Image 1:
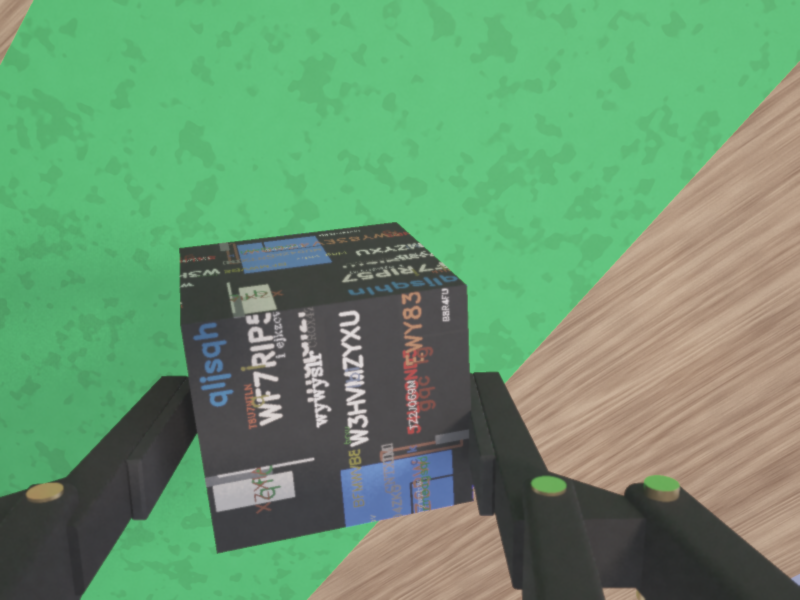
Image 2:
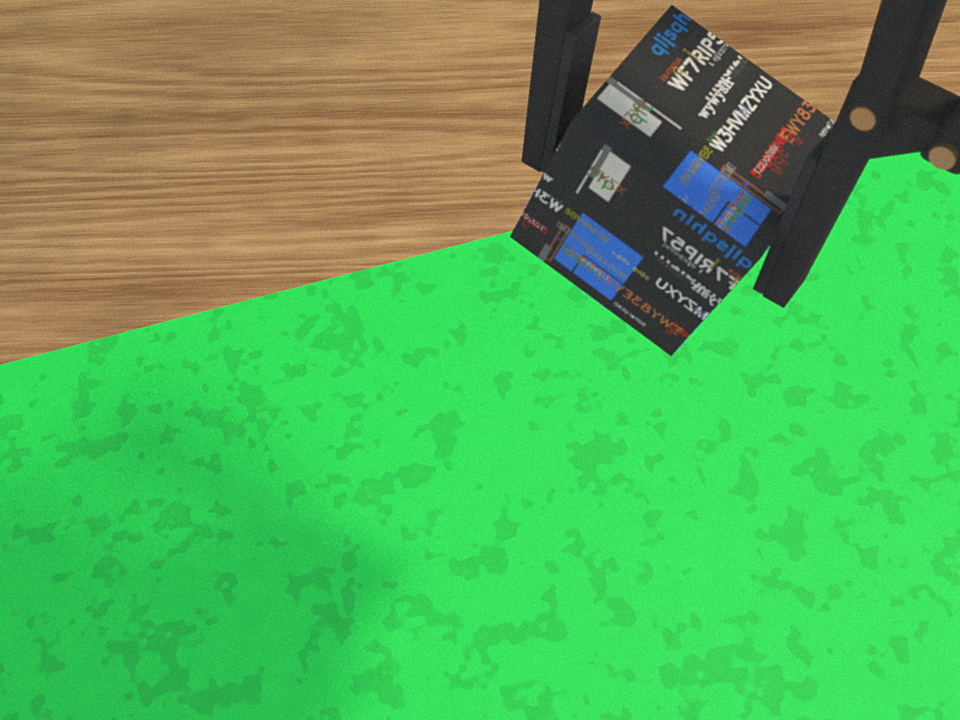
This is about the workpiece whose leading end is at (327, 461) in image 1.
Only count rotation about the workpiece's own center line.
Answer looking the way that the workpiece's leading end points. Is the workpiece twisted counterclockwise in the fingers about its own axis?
Yes
